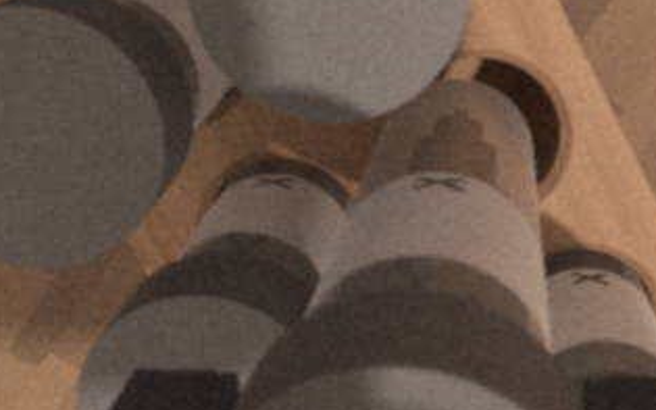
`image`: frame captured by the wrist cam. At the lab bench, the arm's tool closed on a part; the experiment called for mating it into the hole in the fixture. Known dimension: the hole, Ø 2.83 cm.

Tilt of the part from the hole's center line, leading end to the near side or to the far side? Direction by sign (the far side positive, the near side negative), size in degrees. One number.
1
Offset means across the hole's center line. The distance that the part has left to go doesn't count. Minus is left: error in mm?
-4 mm
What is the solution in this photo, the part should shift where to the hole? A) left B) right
B
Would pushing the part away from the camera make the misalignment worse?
Yes
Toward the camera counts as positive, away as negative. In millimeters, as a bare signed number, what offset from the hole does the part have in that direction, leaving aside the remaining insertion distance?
-2
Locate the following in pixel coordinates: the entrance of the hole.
(481, 138)
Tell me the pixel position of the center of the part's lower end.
(456, 151)
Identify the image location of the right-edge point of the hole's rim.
(561, 137)
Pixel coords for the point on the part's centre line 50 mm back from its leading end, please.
(439, 259)
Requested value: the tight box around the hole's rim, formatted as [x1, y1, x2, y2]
[401, 60, 561, 213]
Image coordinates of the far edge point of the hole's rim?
(481, 213)
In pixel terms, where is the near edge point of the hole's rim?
(481, 59)
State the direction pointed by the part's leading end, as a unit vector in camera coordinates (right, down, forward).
[0.04, -0.25, 0.97]
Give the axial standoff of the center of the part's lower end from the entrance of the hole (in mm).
1 mm
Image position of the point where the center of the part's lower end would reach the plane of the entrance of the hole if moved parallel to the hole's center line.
(456, 150)
